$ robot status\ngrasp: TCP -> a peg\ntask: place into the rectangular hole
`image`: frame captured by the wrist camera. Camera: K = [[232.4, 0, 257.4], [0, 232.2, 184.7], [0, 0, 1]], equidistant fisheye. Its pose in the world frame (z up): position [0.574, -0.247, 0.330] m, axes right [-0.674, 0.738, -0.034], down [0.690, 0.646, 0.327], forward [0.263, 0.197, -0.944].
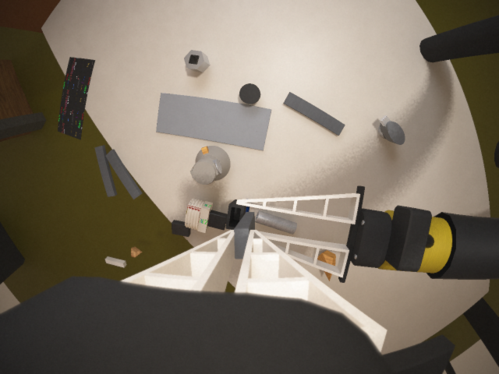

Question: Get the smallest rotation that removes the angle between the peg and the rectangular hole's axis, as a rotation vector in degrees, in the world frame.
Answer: [-2, 1, 0]
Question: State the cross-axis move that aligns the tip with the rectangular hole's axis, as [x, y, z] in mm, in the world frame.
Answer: [8.1, -14.2, -0.7]
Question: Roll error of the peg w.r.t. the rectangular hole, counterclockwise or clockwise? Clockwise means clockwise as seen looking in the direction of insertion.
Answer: counterclockwise
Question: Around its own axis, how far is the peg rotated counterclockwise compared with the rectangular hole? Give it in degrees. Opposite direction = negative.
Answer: 9
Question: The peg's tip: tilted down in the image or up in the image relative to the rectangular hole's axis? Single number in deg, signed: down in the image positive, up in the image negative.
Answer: 2
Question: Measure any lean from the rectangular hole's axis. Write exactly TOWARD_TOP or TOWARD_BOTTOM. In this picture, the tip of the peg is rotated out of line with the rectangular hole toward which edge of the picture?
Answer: TOWARD_BOTTOM
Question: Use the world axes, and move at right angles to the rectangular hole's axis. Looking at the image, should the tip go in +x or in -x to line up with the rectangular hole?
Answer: +x
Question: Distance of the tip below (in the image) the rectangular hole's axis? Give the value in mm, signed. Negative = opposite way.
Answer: 4
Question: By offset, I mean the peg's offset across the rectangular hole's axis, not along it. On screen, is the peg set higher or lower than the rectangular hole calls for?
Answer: lower
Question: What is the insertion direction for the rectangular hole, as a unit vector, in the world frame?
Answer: [0.24, 0.19, -0.95]
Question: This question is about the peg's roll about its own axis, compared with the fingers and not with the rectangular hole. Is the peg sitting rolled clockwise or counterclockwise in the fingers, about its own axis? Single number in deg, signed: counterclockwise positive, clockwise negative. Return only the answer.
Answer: 0
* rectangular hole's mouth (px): (234, 217)
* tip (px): (250, 221)
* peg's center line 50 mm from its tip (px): (246, 230)
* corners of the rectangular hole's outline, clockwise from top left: (231, 206), (241, 208), (238, 227), (228, 226)
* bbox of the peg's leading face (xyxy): [246, 211, 254, 230]
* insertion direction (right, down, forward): [0.01, -0.02, 1.00]
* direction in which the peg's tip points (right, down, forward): [0.03, 0.01, 1.00]
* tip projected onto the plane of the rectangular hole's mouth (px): (250, 221)
